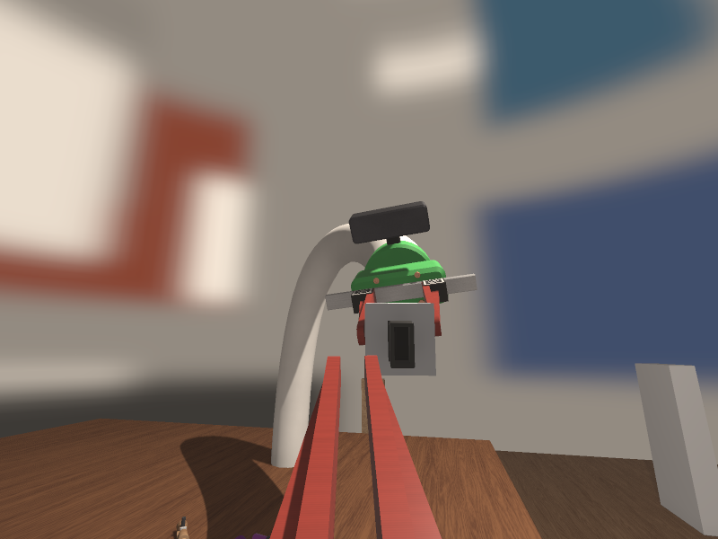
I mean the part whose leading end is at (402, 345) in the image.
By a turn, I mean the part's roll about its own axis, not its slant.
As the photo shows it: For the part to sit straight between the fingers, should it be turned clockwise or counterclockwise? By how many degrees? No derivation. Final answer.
7° counterclockwise
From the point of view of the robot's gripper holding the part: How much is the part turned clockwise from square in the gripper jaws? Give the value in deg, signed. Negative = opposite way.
-7
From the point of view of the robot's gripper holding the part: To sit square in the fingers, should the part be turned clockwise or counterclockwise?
Clockwise
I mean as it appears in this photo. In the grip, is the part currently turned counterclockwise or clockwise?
Clockwise
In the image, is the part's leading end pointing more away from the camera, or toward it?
Toward
